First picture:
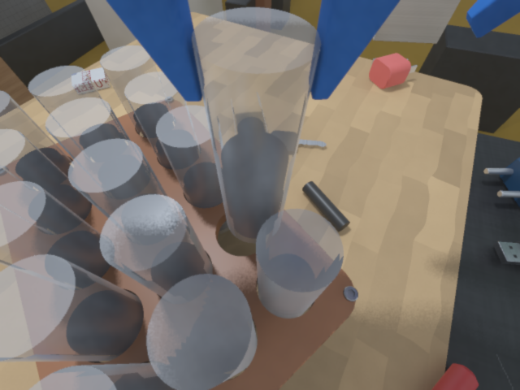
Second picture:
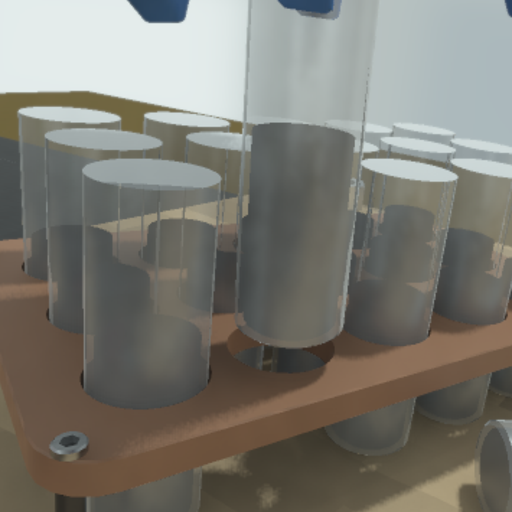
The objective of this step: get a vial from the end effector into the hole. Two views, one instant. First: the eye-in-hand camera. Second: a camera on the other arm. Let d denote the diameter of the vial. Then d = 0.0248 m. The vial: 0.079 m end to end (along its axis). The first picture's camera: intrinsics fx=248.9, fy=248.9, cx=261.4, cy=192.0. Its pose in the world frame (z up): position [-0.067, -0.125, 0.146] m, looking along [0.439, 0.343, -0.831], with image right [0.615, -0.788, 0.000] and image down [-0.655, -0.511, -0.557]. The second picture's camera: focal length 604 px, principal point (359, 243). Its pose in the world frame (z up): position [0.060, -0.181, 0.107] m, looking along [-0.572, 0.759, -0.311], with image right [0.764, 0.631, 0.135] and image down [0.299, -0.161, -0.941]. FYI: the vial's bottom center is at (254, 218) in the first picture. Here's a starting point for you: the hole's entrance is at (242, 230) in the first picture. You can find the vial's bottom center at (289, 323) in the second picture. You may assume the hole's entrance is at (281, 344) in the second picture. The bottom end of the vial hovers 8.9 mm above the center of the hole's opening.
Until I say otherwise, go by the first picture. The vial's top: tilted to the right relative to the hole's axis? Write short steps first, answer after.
Bottom at (254, 218)
50 mm back along its center line: (255, 141)
If it were straight, that would be at (249, 138)
The difference has a component of 5.2 px to the right
At about 3.42 px/mm, that's 5.2 / 3.42 = 1.5 mm
Its top leans asin(1.5 / 50) = 2° that way, so its bottom points to the left
Answer: Yes
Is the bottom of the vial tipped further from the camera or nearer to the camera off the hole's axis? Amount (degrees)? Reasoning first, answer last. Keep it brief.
If it were straight, the vial would be seen about 28° from end-on
It's seen about 26° from end-on
Its top leans 28 - 26 = 2° nearer to the camera, so its bottom points further from the camera
Answer: Further, 2°
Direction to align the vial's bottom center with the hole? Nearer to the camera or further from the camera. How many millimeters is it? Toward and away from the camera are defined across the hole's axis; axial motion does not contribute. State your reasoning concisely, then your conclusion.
The first picture: bottom at (254, 218), hole at (242, 230)
The second picture: bottom at (289, 323), hole at (281, 344)
Let g be the gap along the axis, d the offset away from the first picture's camera, and s the offset to the right in the first picture
s ≈ 6.0 mm
In the first picture it looks 4.5 mm out along the axis: 0.43 g + 0.9 d - 0.05 s = 4.5
In the second picture it looks 5.0 mm out along the axis: 0.88 g + 0.01 d - 0.48 s = 5.0
Solving: g = 8.9 mm, d = 1.1 mm
Answer: Nearer, 1.1 mm
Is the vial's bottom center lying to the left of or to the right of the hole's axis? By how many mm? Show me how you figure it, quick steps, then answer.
Bottom at (254, 218), hole at (242, 230)
Gap along the axis ≈ 8.9 mm
Pushed straight in, it lands at (254, 226)
Its miss has a component of 12.3 px to the right
Scale that way ≈ 2.05 px/mm
Offset = 12.3 / 2.05 = 6.0 mm
Answer: Right, 6.0 mm
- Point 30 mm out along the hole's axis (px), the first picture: (237, 196)
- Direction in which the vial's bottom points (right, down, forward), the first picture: [-0.03, 0.54, 0.84]
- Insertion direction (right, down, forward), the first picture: [0.00, 0.56, 0.83]
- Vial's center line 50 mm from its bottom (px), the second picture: (306, 103)
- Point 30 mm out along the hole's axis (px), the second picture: (294, 228)
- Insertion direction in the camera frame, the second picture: [-0.13, 0.94, 0.31]
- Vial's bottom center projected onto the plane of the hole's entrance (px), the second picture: (285, 357)
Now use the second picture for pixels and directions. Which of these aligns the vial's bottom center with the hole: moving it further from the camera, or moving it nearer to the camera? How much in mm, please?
Further, 6.0 mm
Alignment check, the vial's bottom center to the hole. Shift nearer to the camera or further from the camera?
Further
